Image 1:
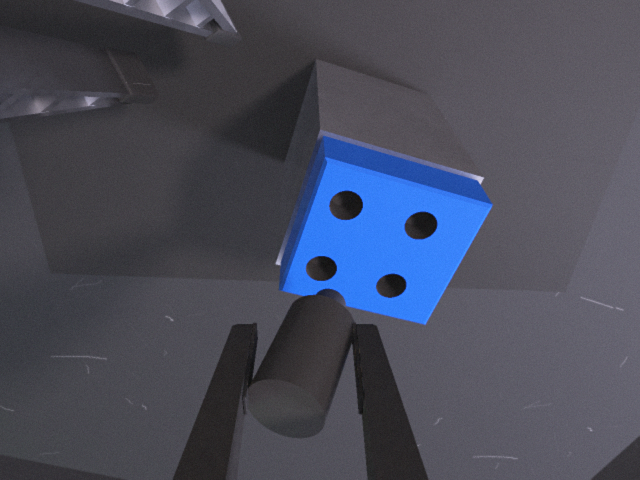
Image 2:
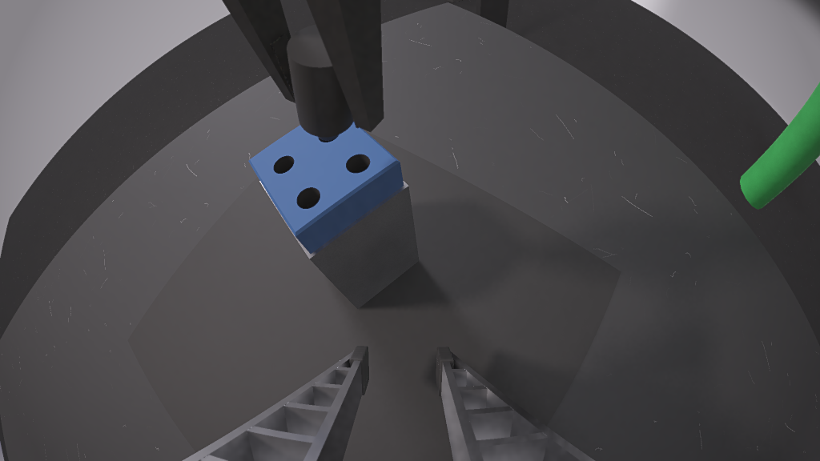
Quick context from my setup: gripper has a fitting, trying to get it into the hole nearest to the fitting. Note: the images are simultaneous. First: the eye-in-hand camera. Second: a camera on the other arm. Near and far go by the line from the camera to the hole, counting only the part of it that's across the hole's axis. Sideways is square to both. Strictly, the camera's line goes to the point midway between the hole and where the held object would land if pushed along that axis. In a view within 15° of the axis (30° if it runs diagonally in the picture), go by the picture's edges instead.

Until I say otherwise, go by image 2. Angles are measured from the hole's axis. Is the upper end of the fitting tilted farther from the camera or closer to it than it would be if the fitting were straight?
closer
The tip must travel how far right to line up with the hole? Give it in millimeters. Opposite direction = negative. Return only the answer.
6.5
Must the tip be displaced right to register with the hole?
yes
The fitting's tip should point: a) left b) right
b
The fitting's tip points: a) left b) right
a
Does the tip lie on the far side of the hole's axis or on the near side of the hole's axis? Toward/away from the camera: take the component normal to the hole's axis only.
near side
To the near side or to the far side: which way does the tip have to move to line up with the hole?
far side
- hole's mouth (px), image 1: [321, 268]
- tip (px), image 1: [330, 300]
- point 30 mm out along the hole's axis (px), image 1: [323, 332]
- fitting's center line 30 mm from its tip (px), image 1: [297, 379]
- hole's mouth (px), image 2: [357, 163]
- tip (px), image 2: [328, 130]
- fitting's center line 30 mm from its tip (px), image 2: [324, 68]
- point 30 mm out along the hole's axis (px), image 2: [340, 108]
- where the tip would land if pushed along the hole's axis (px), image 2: [344, 172]
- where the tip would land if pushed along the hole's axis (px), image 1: [327, 252]
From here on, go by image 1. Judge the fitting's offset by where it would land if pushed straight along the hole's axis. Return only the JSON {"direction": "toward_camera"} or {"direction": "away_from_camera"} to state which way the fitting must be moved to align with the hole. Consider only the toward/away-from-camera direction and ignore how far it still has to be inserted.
{"direction": "away_from_camera"}
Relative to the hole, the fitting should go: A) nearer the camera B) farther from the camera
B
